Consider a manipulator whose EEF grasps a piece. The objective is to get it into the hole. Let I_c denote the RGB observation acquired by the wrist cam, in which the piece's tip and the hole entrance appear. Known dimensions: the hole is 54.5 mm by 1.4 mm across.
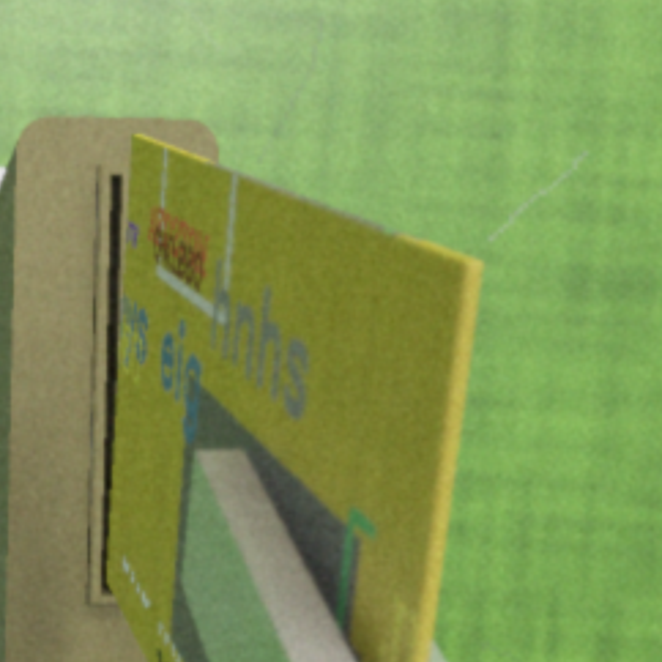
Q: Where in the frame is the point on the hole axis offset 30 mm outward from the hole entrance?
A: (153, 377)
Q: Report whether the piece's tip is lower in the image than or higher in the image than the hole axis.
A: Higher
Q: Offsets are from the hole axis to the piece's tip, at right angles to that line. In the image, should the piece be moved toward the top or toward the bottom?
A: Bottom
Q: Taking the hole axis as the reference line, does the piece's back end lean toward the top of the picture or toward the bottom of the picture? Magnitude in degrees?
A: 16° down
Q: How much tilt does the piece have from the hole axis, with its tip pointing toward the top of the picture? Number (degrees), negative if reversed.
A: +16
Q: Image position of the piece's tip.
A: (121, 368)
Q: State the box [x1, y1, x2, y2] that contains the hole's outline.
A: [101, 181, 122, 587]
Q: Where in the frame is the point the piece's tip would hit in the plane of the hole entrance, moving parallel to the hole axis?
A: (101, 373)
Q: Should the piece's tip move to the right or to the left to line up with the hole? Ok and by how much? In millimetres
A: 1 mm right
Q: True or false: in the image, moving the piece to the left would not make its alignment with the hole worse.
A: False
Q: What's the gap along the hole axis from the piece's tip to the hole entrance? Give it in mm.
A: Hard to tell when looking along the axis: about 5 to 24 mm. A side view would help.
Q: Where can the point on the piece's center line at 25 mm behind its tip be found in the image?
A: (172, 427)
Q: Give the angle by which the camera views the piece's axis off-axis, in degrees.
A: 18
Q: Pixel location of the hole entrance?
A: (111, 385)
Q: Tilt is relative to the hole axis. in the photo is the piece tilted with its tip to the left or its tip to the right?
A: left
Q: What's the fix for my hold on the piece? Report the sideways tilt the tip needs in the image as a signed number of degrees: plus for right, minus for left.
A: 3°
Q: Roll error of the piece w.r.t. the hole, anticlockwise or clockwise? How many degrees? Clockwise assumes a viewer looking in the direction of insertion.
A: 1° anticlockwise
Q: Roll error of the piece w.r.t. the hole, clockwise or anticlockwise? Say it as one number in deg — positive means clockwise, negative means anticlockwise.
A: -1
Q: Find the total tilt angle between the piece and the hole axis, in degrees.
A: 16
